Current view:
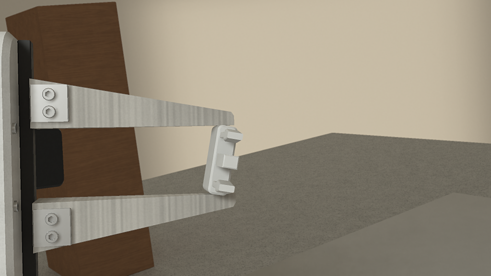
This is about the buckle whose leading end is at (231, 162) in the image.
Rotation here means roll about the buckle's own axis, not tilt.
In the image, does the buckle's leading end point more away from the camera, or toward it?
Toward
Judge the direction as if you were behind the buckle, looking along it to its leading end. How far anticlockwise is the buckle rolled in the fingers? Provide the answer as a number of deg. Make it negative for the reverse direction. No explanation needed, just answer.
+10
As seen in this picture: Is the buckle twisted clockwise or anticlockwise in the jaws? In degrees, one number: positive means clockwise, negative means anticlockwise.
+10
